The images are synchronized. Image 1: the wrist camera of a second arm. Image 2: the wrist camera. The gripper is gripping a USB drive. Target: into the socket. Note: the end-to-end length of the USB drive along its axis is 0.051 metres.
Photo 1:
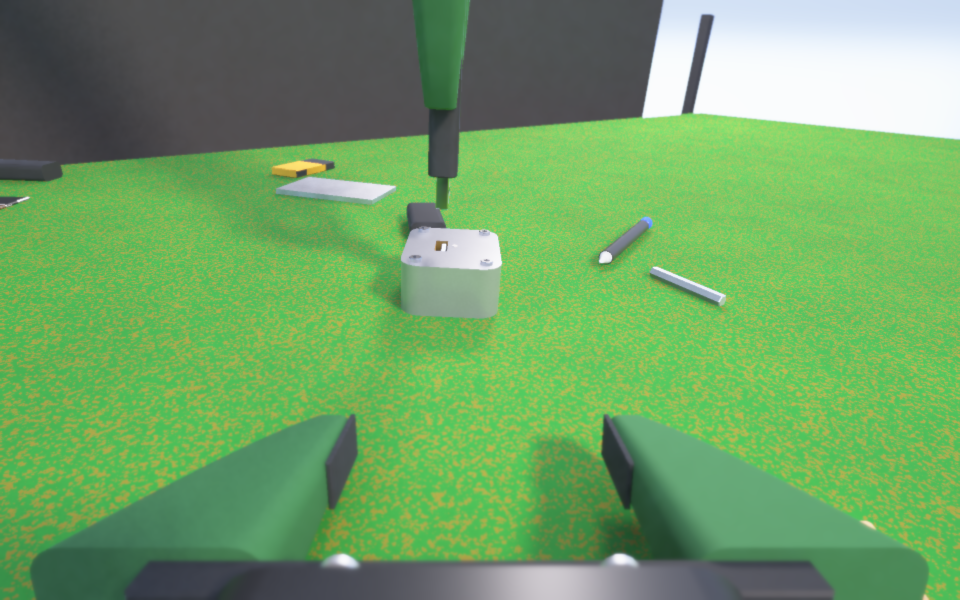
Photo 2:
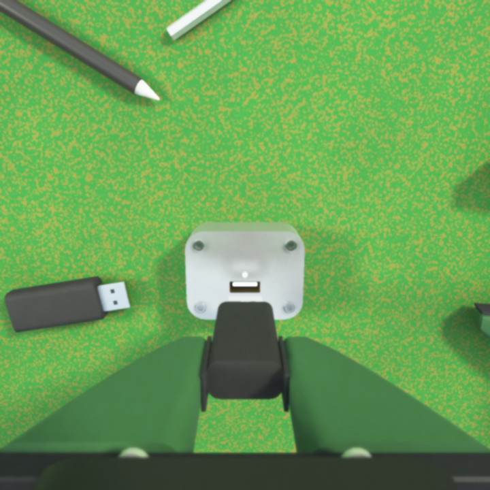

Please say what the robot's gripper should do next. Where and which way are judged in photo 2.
It's lined up and straight, so slide it straight in.
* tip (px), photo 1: (442,205)
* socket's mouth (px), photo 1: (441,245)
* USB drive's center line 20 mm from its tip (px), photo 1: (444,151)
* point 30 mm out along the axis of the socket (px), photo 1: (443,167)
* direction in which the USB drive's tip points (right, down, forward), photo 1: [-0.06, 0.91, 0.41]
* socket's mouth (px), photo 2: (244,287)
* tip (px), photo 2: (245,302)
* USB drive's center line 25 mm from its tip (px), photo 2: (245,332)
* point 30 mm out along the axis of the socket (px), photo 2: (244,317)
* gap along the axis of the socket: 16.0 mm
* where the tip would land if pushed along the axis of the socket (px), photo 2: (245,287)
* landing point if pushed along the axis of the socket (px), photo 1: (441,245)
